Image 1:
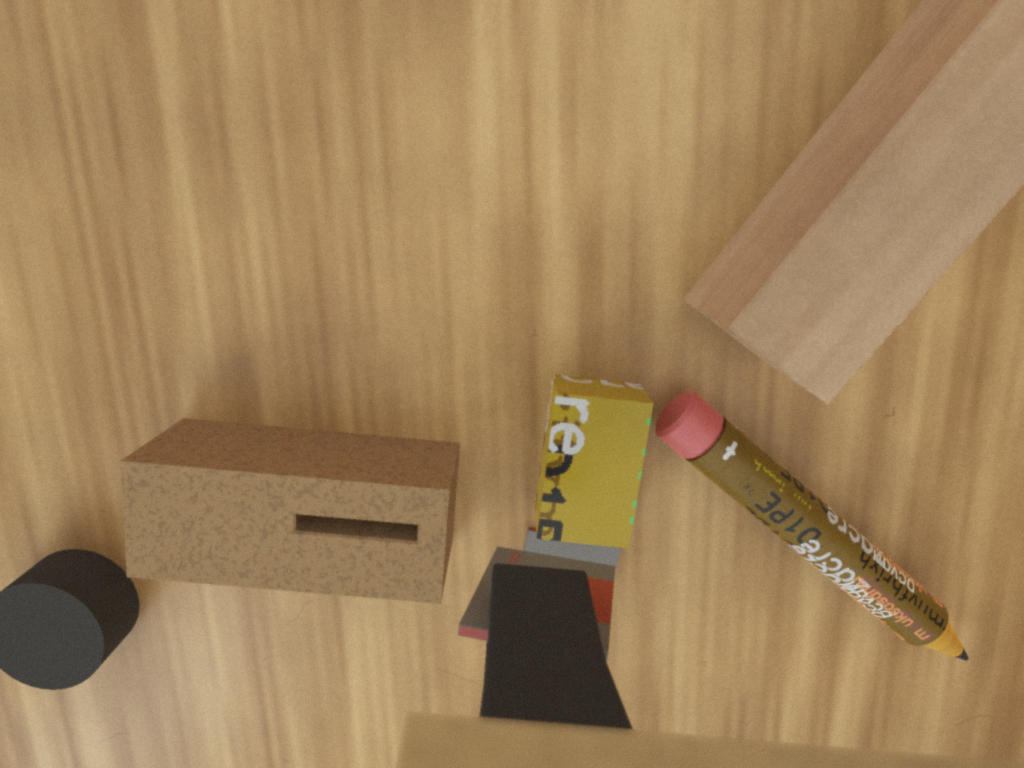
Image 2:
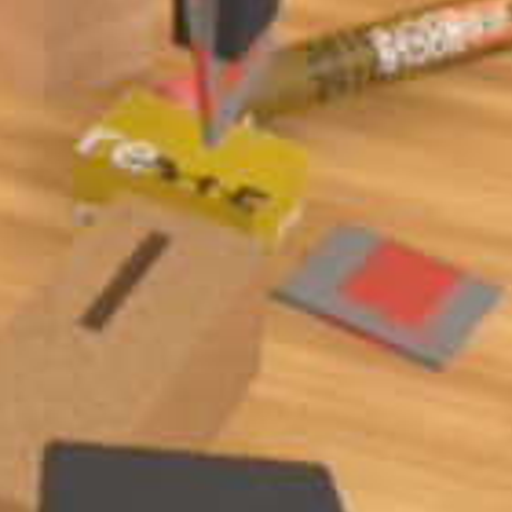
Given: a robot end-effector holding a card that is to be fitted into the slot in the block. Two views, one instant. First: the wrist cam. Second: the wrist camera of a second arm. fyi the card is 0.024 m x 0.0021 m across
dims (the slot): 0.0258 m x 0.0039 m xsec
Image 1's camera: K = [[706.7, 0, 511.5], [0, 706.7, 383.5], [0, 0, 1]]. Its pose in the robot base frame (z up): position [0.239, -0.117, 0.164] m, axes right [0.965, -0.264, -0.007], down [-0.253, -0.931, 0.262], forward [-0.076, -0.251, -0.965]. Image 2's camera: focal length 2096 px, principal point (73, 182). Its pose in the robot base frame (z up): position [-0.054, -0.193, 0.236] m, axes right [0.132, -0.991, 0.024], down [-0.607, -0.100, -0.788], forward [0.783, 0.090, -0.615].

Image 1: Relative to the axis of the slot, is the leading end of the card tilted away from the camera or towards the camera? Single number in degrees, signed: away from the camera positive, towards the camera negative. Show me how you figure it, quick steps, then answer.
Leading end at (555, 560)
10 mm back along its center line: (548, 582)
If it were straight, that would be at (557, 587)
The difference has a component of 2.7 px towards the camera
At about 4.77 px/mm, that's 2.7 / 4.77 = 0.6 mm
Its rear end leans asin(0.6 / 10) = 3° that way, so its leading end points away from the camera
Final answer: 3

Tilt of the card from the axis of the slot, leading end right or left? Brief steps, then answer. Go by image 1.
Leading end at (555, 560)
10 mm back along its center line: (548, 582)
If it were straight, that would be at (557, 587)
The difference has a component of 9.6 px left
At about 5.29 px/mm, that's 9.6 / 5.29 = 1.8 mm
Its rear end leans asin(1.8 / 10) = 10° that way, so its leading end points right
Final answer: right

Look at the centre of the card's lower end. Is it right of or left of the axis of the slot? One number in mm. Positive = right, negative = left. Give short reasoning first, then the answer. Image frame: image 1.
Leading end at (555, 560), slot at (356, 528)
Gap along the axis ≈ 7.1 mm
Pushed straight in, it lands at (553, 543)
Its miss has a component of 196.6 px right
Scale that way ≈ 4.74 px/mm
Offset = 196.6 / 4.74 = 41.5 mm
Final answer: 41.5
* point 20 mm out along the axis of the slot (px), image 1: (332, 578)
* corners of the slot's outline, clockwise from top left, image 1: (295, 515), (417, 525), (416, 542), (295, 531)
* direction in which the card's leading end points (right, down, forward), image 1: [0.18, -0.17, 0.97]
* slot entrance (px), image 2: (125, 277)
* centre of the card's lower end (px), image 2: (239, 100)
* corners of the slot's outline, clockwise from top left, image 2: (152, 226), (174, 234), (97, 330), (74, 322)
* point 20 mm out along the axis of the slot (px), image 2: (131, 173)
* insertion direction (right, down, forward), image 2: [-0.02, 0.79, 0.62]
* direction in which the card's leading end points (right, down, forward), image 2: [0.12, 0.70, 0.70]
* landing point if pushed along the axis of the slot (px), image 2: (236, 134)

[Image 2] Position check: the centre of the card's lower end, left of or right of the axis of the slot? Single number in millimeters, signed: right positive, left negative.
16.0

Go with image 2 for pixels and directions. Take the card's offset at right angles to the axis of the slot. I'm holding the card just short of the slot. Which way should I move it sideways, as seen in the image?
Left.
